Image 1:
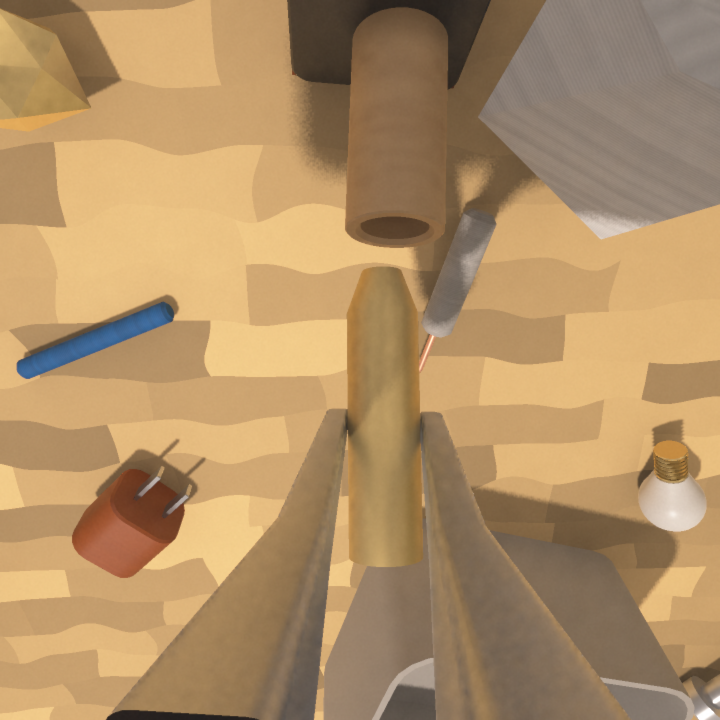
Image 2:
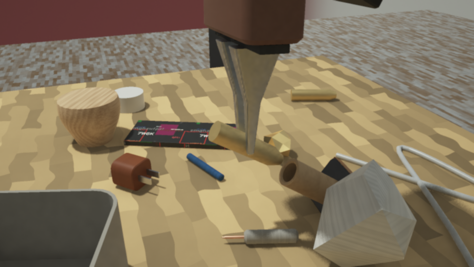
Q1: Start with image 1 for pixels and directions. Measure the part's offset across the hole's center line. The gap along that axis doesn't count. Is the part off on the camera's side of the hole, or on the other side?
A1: the camera's side
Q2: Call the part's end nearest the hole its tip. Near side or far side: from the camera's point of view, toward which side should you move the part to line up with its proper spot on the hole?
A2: Far side
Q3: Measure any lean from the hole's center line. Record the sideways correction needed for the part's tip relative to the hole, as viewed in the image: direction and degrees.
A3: Right, 2.6°
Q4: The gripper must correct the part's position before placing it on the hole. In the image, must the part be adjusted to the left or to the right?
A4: To the right
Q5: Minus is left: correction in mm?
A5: 2.8 mm
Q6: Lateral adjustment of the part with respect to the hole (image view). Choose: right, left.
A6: Right
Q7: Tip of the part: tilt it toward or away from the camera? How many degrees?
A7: Away, 2.1°
